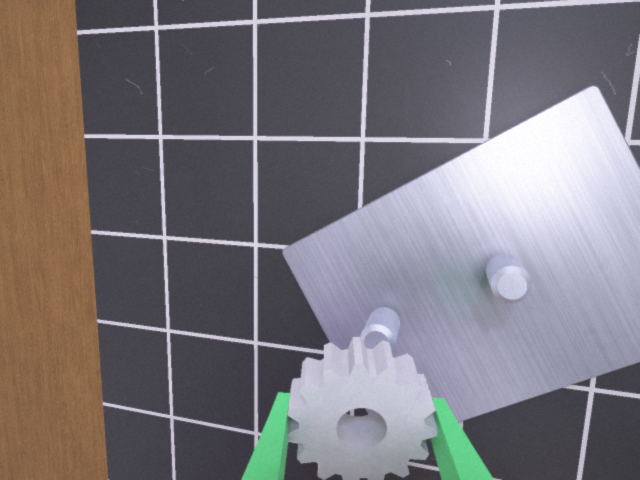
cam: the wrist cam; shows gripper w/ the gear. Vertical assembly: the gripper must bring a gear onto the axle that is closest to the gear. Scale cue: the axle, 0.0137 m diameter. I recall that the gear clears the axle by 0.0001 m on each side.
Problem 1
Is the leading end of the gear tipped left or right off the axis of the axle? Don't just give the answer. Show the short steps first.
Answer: Leading end at [358, 397]
10 mm back along its center line: [360, 420]
If it were straight, that would be at [352, 415]
The difference has a component of 9.9 px right
At about 3.63 px/mm, that's 9.9 / 3.63 = 2.7 mm
Its tail end leans asin(2.7 / 10) = 16° that way, so its leading end points left
Final answer: Left
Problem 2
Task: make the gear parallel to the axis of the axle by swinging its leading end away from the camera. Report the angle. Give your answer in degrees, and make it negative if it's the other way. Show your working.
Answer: Leading end at [358, 397]
10 mm back along its center line: [360, 420]
If it were straight, that would be at [352, 415]
The difference has a component of 2.0 px away from the camera
At about 3.13 px/mm, that's 2.0 / 3.13 = 0.6 mm
Its tail end leans asin(0.6 / 10) = 3° that way, so its leading end points towards the camera
Final answer: 3
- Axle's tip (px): [376, 342]
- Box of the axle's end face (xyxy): [364, 330, 388, 354]
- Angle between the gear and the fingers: 0°
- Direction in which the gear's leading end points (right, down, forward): [0.02, -0.31, 0.95]
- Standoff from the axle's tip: 40.7 mm
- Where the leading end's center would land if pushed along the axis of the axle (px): [378, 345]
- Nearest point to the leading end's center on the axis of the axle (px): [356, 394]
